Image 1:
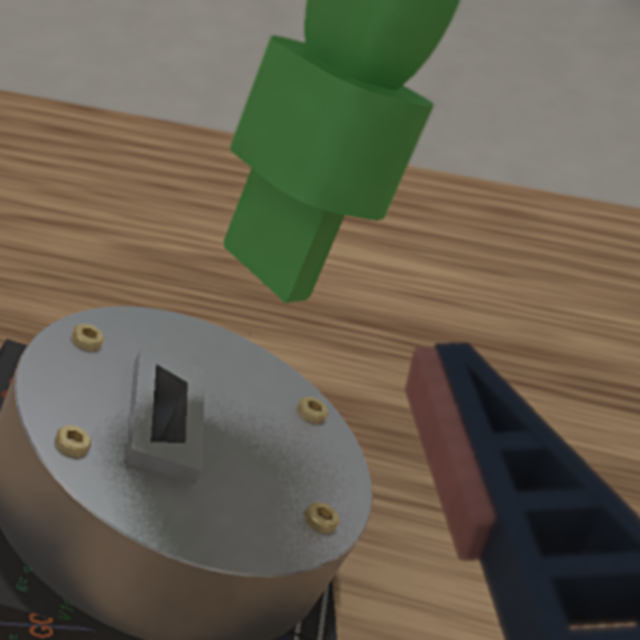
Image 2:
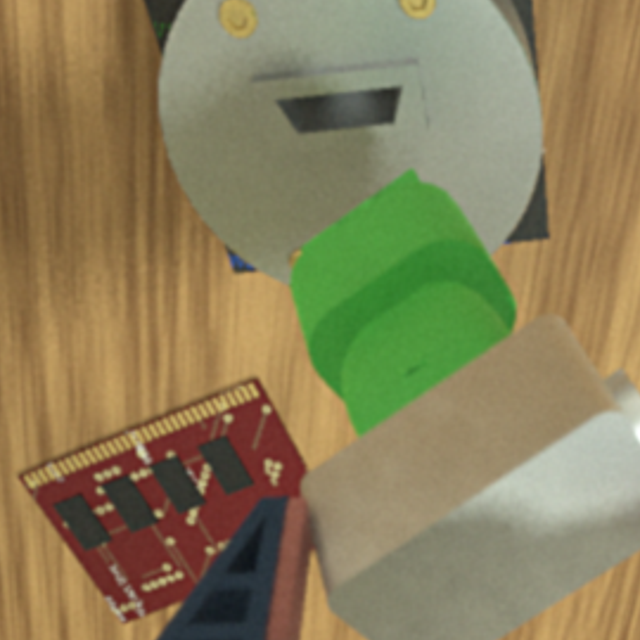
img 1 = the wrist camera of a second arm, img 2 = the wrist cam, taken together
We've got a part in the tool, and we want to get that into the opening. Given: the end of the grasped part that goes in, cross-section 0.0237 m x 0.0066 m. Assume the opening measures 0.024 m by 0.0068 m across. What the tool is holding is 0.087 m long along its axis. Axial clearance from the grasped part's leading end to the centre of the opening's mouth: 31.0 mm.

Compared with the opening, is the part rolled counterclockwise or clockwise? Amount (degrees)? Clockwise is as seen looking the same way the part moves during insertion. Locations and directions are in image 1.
24° counterclockwise
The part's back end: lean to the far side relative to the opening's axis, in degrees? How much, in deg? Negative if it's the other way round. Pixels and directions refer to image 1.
12
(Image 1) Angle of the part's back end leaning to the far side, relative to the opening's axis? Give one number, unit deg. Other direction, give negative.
12
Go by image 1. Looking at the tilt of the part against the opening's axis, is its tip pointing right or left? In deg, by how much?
5° right
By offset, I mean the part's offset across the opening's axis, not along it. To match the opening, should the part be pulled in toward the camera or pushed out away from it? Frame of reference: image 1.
Pulled in
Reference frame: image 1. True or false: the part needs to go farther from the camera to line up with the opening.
False
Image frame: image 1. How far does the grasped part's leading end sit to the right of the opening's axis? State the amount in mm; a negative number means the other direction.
5.2
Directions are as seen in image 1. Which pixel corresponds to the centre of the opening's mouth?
(170, 406)
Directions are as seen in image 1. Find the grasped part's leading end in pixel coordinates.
(267, 276)
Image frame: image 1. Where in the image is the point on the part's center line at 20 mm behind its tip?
(310, 170)
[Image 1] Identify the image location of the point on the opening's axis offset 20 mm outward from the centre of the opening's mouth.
(209, 325)
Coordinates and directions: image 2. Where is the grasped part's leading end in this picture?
(366, 221)
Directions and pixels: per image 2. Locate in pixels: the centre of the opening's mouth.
(342, 111)
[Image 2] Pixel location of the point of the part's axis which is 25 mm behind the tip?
(396, 291)
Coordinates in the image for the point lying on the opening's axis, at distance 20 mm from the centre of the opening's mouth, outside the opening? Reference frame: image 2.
(337, 158)
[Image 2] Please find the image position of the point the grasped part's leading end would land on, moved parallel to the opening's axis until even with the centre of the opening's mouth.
(371, 142)
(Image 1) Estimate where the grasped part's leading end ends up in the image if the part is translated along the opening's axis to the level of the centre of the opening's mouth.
(202, 403)
